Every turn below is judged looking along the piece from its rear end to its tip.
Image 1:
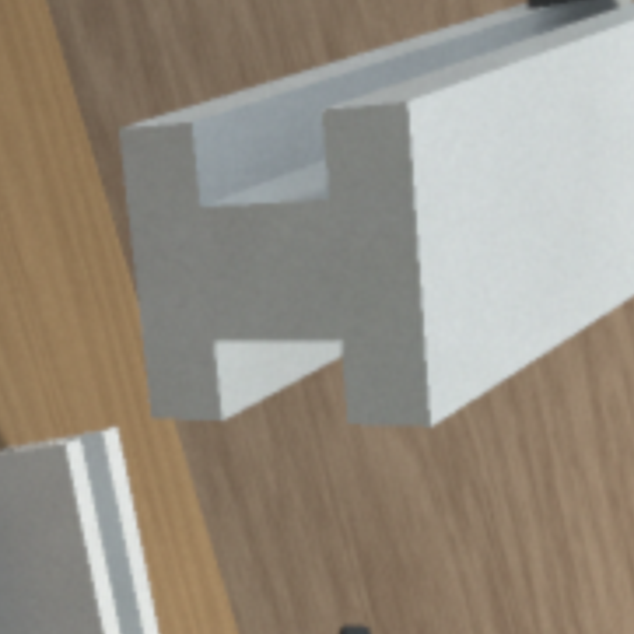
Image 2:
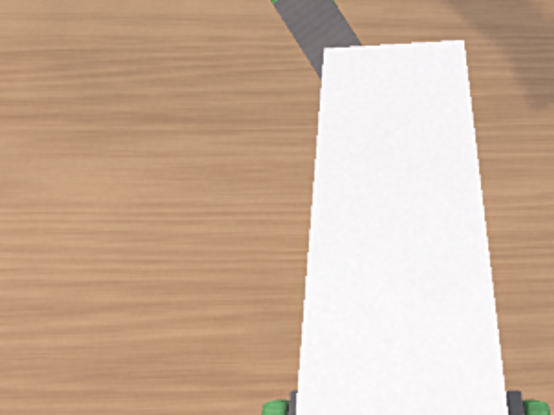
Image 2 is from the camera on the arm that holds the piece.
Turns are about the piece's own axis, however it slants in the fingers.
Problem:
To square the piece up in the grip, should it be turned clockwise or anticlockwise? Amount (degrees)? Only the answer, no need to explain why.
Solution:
4° clockwise
